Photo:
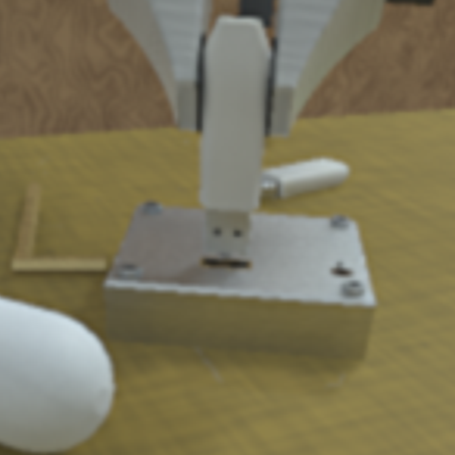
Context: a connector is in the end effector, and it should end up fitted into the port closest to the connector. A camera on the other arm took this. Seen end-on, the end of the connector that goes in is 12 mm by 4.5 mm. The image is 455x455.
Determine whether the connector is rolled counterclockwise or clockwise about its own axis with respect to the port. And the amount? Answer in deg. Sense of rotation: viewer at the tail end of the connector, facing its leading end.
Can't tell exactly from this view: somewhere between 20.0° clockwise and 13.0° counterclockwise. I'd look again from closer, or from another side.
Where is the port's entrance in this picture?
(225, 263)
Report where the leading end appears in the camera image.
(226, 250)
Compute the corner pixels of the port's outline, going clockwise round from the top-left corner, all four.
(203, 258), (248, 261), (248, 268), (202, 265)
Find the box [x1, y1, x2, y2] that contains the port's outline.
[202, 258, 248, 268]
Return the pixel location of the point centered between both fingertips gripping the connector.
(233, 111)
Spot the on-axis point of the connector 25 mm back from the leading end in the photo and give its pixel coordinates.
(232, 151)
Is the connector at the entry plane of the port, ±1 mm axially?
No
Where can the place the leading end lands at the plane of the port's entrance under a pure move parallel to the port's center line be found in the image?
(225, 263)
